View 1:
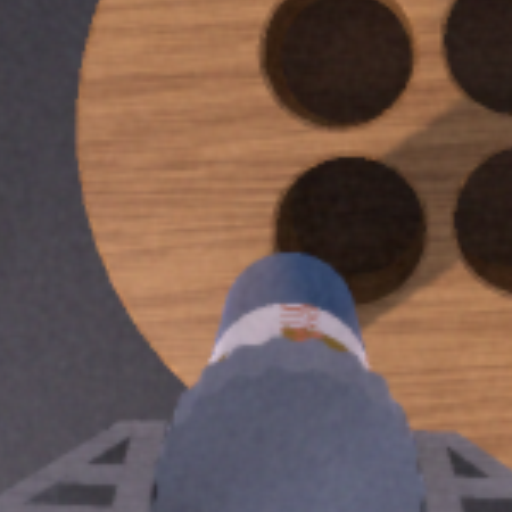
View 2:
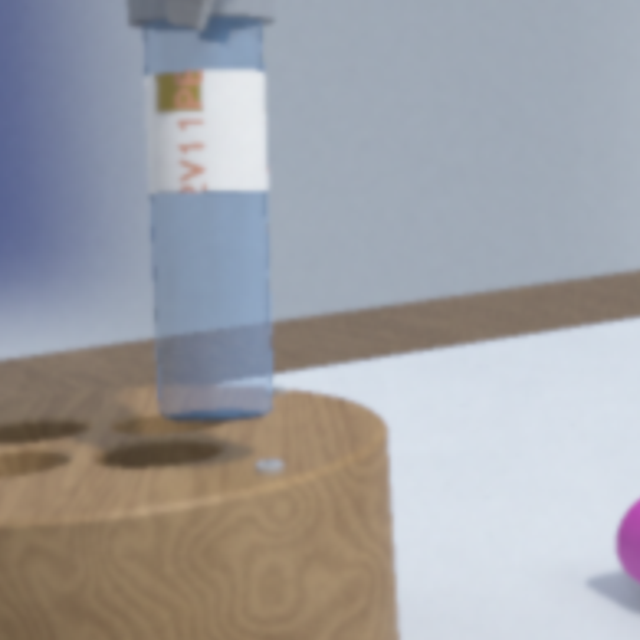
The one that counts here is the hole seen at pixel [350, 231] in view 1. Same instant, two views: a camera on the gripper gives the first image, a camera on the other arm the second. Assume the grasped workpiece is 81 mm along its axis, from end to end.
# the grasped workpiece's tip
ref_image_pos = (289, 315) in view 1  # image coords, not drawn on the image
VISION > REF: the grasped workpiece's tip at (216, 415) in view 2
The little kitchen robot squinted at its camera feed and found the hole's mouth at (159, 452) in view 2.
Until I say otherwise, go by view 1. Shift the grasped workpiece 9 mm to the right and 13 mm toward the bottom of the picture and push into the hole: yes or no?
No. That move goes the wrong way. Swing the grasped workpiece's tail end 4.4 deg to the left and 2.1 deg toward the top of the picture, pivoting on its tip. Shift the grasped workpiece 9 mm to the right and 13 mm toward the top of the picture. Then push it straight in.
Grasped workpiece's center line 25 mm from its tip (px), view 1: (289, 354)
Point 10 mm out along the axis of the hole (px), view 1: (348, 238)
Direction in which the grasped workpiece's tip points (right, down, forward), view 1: [-0.01, -0.14, 0.99]
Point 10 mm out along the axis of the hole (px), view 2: (155, 400)
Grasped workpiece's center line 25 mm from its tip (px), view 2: (211, 277)
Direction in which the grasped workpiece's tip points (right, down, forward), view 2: [0.03, 0.98, 0.17]
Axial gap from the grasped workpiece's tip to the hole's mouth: 8 mm
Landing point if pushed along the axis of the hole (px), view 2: (219, 460)
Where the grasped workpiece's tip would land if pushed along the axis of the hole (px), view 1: (293, 307)
